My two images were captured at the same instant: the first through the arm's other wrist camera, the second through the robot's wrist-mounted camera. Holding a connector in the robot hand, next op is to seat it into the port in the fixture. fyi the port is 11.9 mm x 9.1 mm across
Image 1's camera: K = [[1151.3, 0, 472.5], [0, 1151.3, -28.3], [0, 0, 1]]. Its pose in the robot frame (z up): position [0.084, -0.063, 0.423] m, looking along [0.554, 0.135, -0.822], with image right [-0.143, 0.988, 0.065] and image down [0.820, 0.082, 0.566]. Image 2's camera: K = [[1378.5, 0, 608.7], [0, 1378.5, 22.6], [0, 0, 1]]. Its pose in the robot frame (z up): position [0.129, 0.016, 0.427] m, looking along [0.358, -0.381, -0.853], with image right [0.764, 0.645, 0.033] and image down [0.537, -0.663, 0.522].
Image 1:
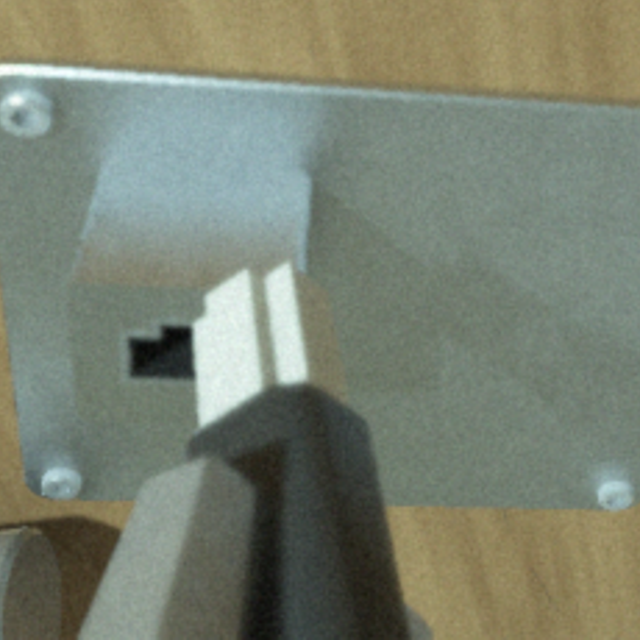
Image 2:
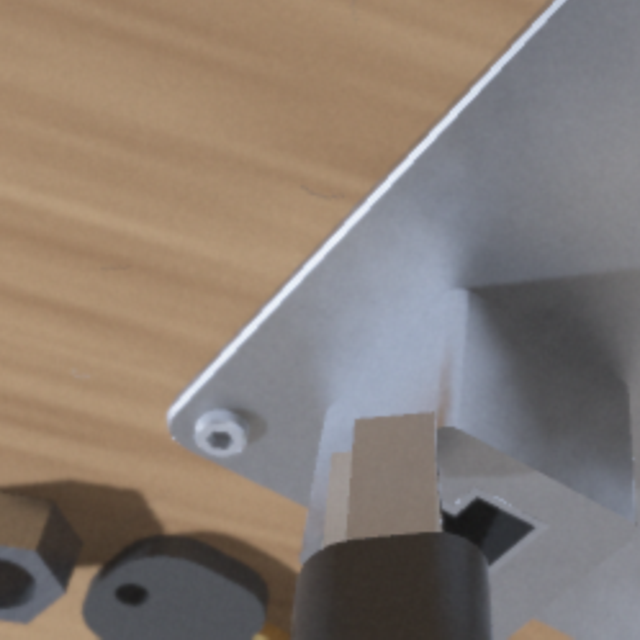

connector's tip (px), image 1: [261, 306]
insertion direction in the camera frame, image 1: [-0.07, -0.57, 0.82]

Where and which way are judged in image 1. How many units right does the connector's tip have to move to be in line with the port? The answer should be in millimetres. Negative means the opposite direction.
-6.9

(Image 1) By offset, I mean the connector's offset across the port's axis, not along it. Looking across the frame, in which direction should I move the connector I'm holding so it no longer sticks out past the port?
To the left.
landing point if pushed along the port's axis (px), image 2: [403, 440]

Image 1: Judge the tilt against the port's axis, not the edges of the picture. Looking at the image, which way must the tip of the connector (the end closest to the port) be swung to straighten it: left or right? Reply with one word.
right
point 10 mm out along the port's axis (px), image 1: [172, 444]
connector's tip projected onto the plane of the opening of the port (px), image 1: [264, 281]
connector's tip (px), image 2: [399, 468]
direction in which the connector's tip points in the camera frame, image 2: [-0.12, -0.38, 0.92]
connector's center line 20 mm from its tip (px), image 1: [284, 489]

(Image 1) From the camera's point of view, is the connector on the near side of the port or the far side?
The near side.

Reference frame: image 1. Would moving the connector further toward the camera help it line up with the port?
No

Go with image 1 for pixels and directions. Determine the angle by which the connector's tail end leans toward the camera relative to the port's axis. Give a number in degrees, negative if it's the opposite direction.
3

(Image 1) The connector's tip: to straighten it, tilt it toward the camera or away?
Toward, by 3°.
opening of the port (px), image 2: [467, 545]

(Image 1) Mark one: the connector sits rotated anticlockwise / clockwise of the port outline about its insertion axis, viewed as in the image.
anticlockwise

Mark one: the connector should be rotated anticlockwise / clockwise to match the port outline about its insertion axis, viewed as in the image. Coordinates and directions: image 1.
clockwise
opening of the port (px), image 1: [186, 359]
